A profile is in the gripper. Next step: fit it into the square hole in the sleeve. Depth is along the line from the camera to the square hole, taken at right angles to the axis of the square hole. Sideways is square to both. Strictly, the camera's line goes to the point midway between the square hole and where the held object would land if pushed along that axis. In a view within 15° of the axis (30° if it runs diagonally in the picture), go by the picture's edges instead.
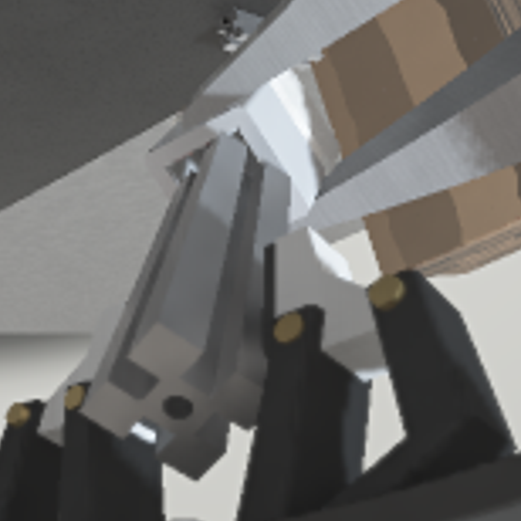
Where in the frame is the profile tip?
(232, 185)
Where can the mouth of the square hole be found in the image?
(224, 185)
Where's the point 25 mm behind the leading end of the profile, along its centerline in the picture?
(222, 225)
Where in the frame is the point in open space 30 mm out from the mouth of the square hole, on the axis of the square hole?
(182, 245)
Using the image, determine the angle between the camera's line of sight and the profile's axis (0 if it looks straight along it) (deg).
21
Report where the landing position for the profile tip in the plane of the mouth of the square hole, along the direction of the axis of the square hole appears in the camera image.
(236, 179)
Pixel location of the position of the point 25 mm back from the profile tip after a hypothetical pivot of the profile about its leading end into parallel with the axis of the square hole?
(198, 235)
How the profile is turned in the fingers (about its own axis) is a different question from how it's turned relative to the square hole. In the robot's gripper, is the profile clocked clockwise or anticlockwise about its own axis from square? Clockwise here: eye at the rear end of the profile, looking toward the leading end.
Anticlockwise
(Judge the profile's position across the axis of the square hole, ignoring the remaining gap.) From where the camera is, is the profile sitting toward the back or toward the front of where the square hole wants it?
front
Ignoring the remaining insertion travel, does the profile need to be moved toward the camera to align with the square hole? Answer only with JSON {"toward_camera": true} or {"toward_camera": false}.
{"toward_camera": false}
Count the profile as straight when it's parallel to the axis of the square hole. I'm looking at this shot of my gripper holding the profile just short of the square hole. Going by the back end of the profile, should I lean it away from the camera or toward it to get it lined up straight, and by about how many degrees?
Away from the camera, 12°
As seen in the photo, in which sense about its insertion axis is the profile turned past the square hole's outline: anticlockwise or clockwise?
anticlockwise
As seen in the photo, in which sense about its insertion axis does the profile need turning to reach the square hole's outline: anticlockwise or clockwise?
clockwise
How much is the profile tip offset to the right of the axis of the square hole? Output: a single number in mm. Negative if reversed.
+1.5
